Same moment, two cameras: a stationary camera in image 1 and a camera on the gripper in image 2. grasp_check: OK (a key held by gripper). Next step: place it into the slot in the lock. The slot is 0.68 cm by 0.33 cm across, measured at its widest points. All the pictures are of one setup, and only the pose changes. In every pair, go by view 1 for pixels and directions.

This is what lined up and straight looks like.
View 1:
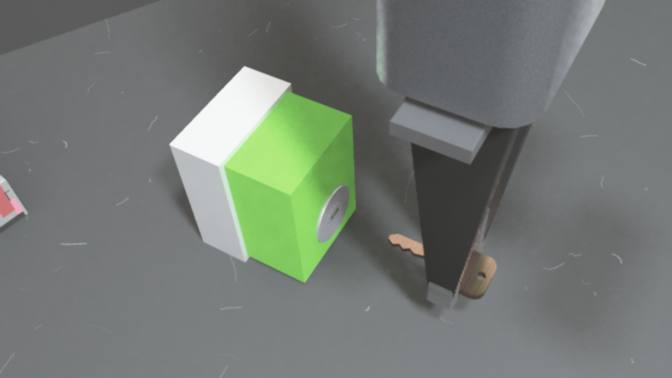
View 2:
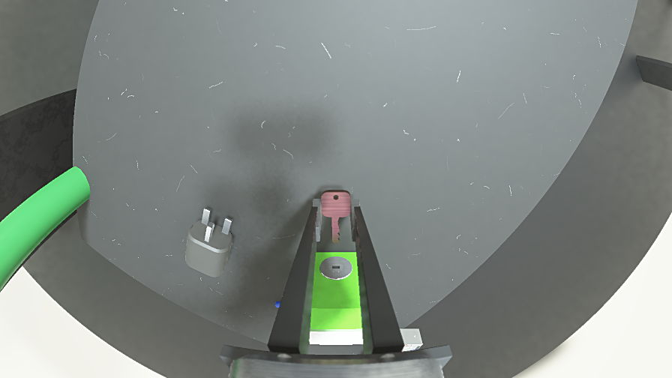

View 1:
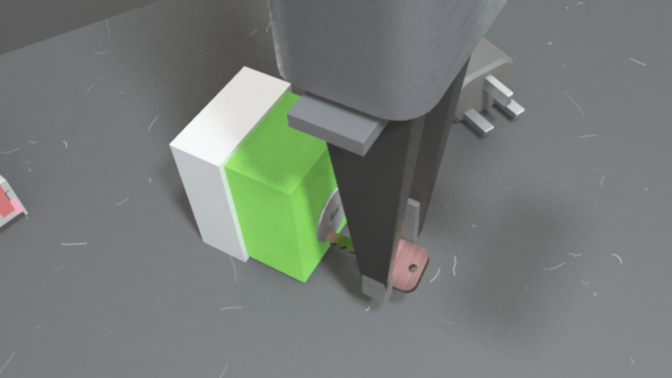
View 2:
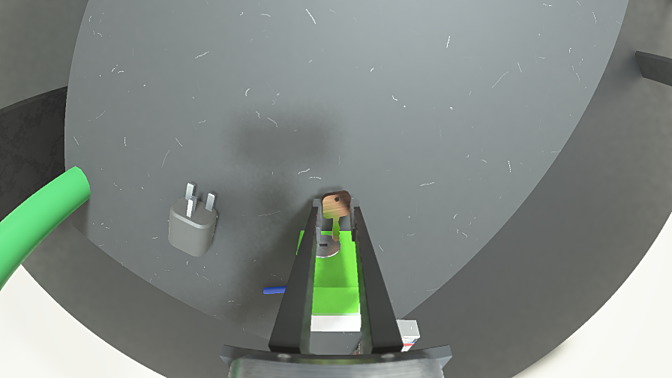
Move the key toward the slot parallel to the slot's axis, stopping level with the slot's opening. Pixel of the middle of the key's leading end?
[323, 235]
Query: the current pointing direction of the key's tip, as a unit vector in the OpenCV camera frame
[-0.85, -0.29, 0.43]

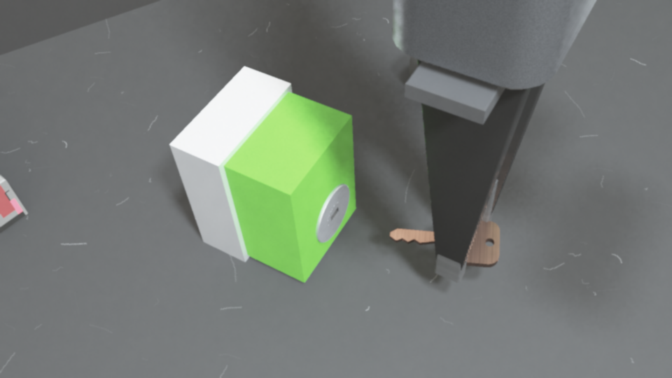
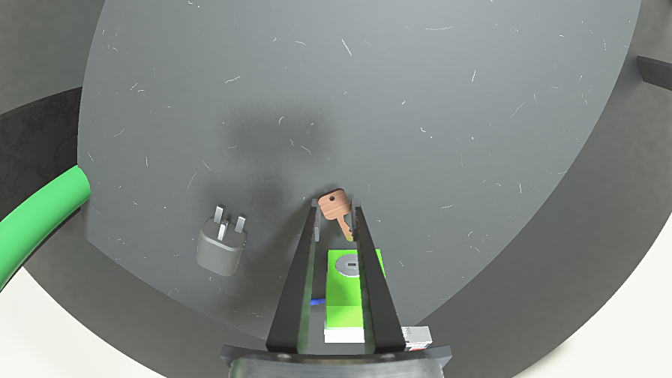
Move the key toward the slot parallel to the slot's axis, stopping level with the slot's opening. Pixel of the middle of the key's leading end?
[336, 211]
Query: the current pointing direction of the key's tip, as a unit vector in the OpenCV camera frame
[-0.99, -0.08, 0.15]

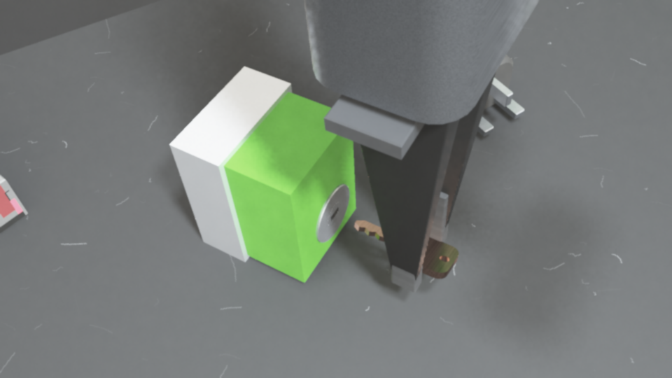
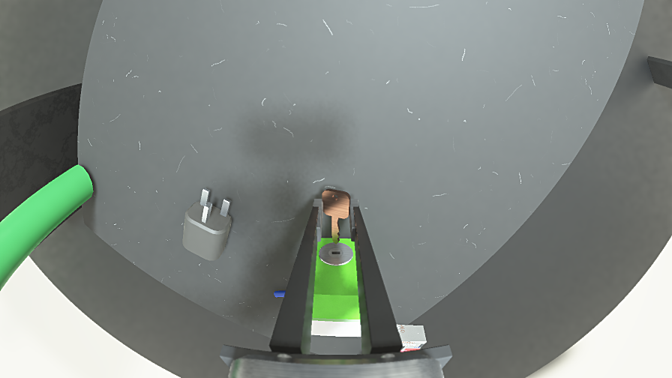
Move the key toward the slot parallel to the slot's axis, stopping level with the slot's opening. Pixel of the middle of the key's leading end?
[334, 214]
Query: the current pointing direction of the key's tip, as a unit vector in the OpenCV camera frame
[-0.86, -0.36, 0.35]
